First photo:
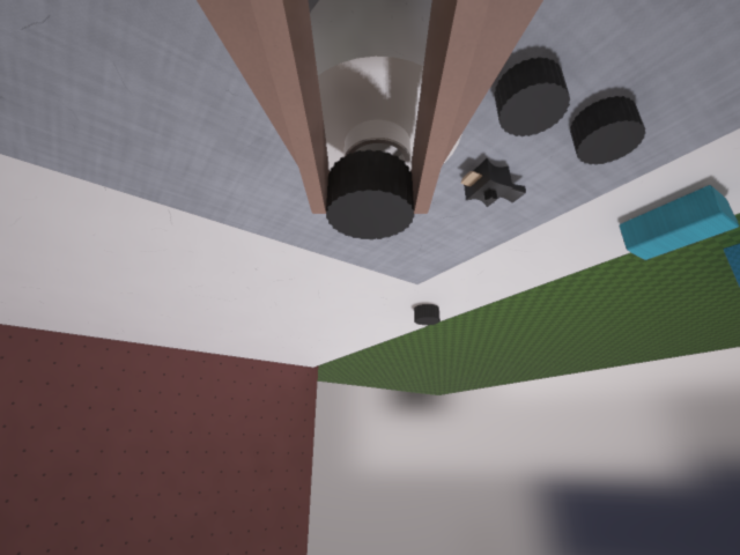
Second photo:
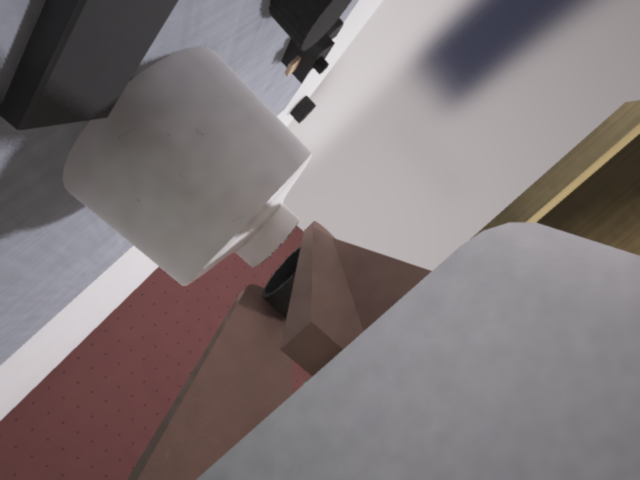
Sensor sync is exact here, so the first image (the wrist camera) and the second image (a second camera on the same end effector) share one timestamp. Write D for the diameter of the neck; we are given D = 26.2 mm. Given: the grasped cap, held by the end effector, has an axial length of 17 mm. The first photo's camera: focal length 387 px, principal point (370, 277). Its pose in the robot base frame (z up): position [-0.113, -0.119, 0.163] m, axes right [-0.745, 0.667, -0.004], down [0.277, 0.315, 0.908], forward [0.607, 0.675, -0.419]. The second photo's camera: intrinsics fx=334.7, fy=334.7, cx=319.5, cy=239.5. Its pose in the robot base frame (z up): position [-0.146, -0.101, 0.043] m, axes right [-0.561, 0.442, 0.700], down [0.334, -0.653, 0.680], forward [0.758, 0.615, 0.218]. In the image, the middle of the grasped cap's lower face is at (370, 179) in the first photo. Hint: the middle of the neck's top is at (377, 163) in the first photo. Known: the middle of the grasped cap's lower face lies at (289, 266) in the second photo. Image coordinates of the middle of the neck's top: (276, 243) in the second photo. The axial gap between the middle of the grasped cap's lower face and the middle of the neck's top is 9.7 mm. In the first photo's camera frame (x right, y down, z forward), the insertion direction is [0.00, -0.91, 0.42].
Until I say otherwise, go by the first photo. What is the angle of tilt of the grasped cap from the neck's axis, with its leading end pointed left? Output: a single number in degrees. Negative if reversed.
0.2
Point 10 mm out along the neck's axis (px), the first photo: (377, 184)
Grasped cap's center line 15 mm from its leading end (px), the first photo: (370, 213)
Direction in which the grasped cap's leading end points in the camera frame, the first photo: [0.00, -0.91, 0.42]
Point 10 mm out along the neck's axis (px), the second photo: (294, 260)
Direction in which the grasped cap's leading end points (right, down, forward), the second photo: [-0.70, -0.68, -0.22]
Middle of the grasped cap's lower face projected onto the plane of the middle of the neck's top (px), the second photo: (270, 249)
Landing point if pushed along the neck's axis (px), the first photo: (370, 159)
